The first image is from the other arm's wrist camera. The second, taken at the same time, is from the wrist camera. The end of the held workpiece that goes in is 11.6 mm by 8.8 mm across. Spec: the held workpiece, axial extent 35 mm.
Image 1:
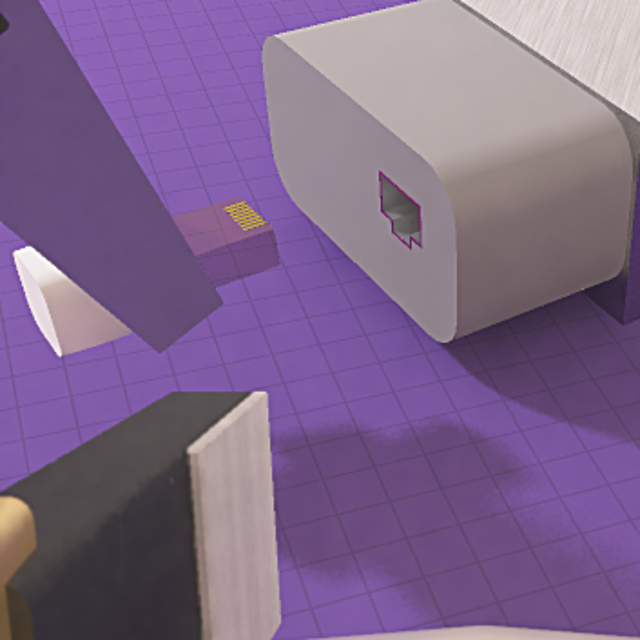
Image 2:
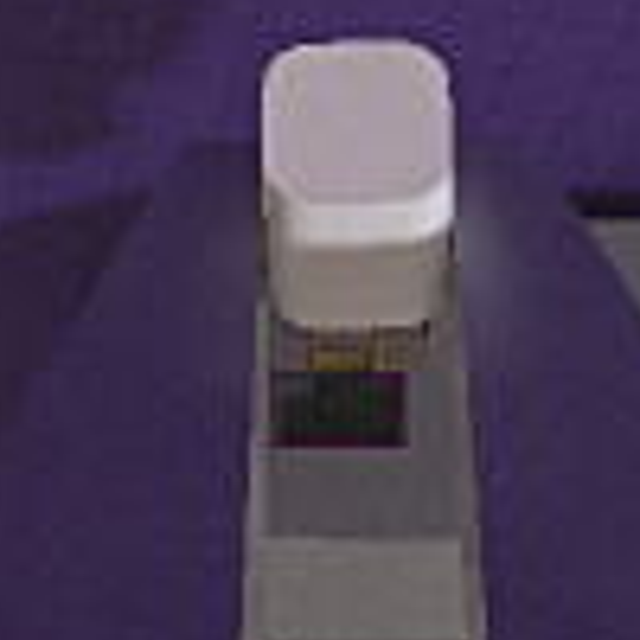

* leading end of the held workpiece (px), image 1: (261, 229)
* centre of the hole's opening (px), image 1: (400, 209)
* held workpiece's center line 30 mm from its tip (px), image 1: (69, 293)
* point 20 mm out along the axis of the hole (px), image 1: (289, 244)
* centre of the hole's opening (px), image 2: (339, 408)
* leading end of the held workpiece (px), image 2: (356, 335)
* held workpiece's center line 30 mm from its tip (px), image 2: (357, 155)
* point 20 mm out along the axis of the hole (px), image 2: (337, 321)
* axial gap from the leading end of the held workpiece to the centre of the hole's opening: 23.7 mm
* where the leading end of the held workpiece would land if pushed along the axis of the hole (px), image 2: (357, 438)
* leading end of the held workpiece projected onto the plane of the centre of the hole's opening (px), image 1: (394, 188)
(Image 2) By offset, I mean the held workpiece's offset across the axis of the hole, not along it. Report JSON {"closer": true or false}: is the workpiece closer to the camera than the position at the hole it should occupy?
{"closer": true}
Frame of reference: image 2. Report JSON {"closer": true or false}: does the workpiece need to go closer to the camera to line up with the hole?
{"closer": false}
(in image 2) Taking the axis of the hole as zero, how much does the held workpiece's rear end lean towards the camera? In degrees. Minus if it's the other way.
-1
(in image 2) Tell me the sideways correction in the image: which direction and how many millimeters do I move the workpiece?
Left, 1.6 mm
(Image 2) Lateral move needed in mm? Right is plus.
-1.6 mm
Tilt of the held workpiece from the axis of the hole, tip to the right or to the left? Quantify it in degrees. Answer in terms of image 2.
0 deg
